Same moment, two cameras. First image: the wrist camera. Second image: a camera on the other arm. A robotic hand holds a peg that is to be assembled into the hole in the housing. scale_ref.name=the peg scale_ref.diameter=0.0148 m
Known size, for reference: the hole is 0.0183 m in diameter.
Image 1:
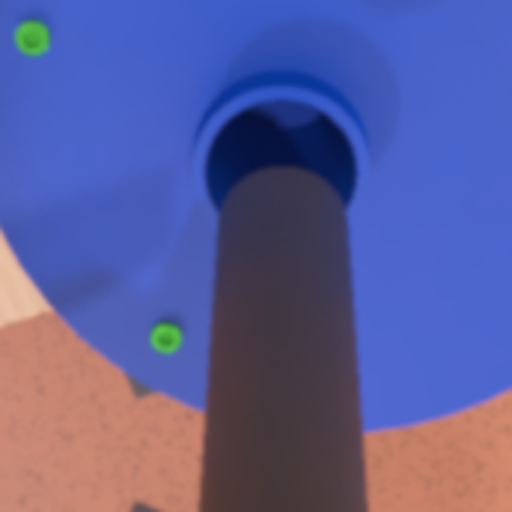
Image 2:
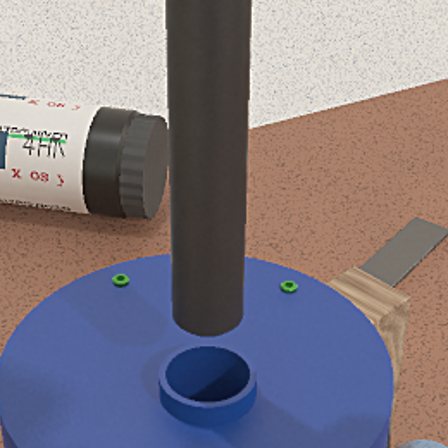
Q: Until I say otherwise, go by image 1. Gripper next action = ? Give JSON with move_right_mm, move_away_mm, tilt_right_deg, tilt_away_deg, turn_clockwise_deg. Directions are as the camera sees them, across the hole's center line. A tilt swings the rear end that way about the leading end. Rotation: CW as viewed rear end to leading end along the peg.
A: {"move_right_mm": -0.2, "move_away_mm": 0.2, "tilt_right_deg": 0, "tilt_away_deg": 0, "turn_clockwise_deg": 0}
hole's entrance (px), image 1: (281, 173)
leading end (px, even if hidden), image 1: (283, 223)
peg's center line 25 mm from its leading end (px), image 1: (283, 325)
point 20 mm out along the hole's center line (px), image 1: (281, 244)
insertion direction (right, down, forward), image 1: [0.00, -0.56, 0.83]
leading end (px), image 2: (207, 319)
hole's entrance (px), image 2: (207, 373)
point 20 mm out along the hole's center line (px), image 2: (208, 300)
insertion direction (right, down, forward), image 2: [-0.02, 0.79, 0.62]
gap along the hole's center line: 14.7 mm
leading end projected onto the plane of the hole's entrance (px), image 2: (207, 372)
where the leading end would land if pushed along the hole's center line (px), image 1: (282, 172)
